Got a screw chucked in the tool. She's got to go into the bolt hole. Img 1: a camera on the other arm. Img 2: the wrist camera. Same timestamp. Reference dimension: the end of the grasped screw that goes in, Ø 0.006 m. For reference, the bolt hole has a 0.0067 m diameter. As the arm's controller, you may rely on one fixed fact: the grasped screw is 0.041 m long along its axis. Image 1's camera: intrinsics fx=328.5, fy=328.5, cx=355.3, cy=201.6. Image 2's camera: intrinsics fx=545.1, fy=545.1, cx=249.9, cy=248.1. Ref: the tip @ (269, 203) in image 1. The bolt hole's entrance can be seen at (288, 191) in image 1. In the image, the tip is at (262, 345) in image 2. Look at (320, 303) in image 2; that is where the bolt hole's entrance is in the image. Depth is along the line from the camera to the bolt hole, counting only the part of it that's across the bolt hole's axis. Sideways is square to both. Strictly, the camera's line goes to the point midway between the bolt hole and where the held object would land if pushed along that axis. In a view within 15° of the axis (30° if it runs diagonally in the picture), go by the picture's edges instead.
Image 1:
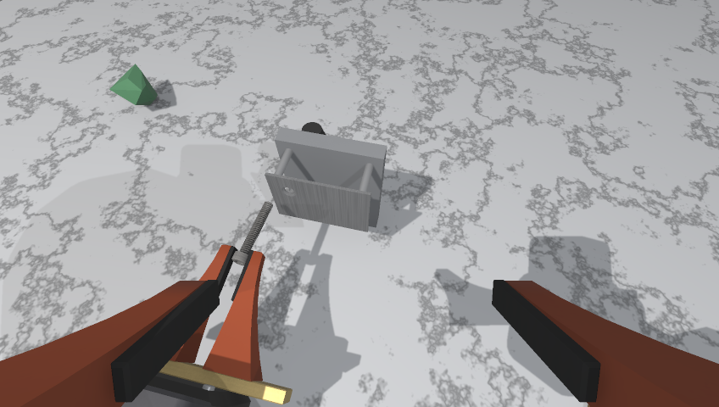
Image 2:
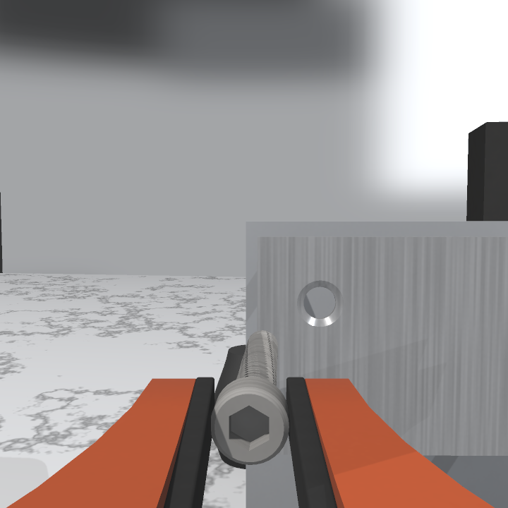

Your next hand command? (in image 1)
Tilt the screw's back end 2 degrees to the right, pivoting on its tip. Shift the screw 8.2 mm to the right and 10.9 mm toward the viewer. Then push it straight in.
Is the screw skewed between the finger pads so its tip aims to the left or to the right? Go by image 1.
Right
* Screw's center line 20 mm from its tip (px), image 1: (255, 230)
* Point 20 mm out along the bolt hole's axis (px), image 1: (277, 218)
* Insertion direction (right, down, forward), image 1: [0.23, -0.82, 0.53]
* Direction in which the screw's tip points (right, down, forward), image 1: [0.27, -0.81, 0.52]
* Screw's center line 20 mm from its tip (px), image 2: (257, 375)
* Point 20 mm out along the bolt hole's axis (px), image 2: (334, 322)
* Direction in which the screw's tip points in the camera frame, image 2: [0.06, -0.06, 1.00]
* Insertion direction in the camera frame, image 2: [0.01, -0.06, 1.00]
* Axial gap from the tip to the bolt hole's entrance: 7.3 mm
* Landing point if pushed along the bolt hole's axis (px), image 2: (262, 336)
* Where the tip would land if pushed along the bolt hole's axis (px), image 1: (273, 194)
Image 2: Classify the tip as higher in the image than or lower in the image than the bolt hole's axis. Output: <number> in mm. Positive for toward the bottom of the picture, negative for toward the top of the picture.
+6.8
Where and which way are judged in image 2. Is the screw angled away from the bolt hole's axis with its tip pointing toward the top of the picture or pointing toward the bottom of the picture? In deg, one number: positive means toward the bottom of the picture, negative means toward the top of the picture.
0
